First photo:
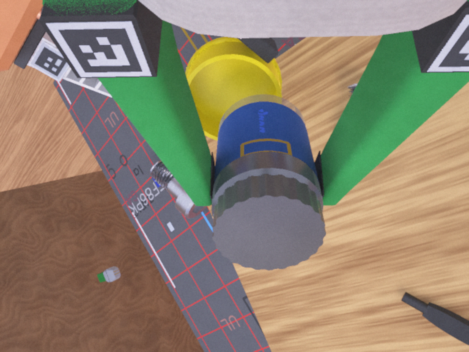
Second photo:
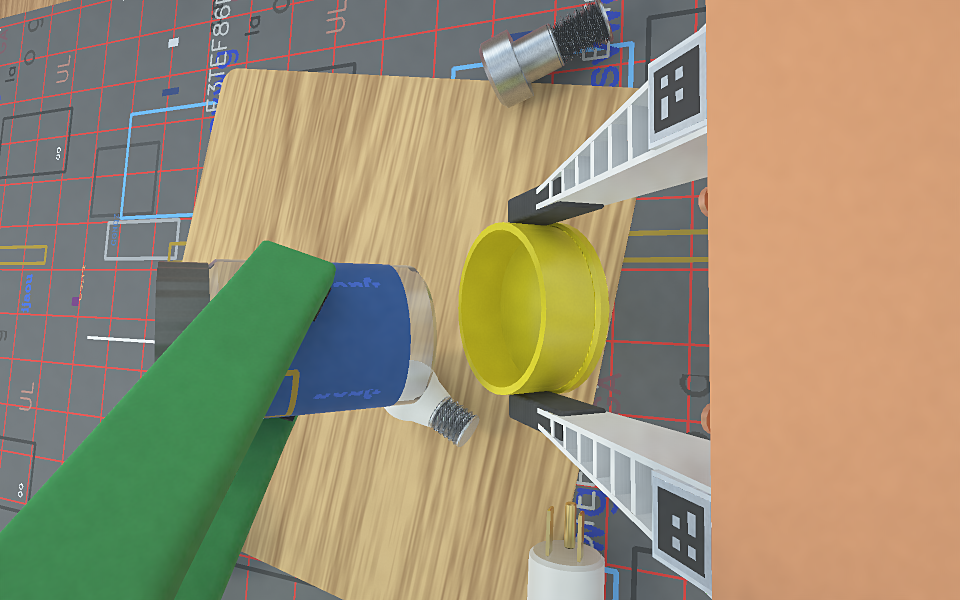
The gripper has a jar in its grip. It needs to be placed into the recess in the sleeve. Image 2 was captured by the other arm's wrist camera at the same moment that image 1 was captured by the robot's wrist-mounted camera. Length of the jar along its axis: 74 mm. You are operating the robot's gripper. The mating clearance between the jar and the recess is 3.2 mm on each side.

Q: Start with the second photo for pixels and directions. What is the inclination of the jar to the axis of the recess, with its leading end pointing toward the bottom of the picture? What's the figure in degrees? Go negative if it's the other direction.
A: 0
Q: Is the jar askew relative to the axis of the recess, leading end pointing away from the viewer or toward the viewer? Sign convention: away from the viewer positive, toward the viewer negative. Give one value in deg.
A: 0
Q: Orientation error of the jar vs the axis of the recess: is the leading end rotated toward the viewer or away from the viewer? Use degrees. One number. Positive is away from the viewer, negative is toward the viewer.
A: 0
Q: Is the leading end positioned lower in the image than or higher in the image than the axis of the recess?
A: lower
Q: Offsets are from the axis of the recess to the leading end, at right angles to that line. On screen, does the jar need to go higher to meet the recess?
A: Yes
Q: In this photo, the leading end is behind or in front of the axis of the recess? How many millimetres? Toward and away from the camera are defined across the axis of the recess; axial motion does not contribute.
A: 15 mm behind
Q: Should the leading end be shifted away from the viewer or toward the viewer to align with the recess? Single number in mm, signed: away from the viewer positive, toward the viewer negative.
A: -15
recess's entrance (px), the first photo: (232, 102)
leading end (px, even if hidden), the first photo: (261, 131)
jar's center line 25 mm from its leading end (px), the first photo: (263, 159)
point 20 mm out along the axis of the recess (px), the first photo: (231, 120)
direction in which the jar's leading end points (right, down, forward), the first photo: [0.02, -0.65, 0.76]
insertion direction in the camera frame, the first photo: [0.02, -0.65, 0.76]
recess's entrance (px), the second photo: (496, 308)
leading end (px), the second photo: (411, 334)
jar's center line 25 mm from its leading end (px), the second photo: (338, 336)
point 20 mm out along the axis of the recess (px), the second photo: (442, 308)
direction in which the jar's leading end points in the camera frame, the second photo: [0.88, 0.00, 0.48]
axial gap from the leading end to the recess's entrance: 25 mm
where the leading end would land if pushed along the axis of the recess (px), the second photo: (475, 331)
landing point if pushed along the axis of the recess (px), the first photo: (260, 107)
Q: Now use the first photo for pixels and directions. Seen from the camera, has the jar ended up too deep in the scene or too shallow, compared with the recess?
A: Too deep
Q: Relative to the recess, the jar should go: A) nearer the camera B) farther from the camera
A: A
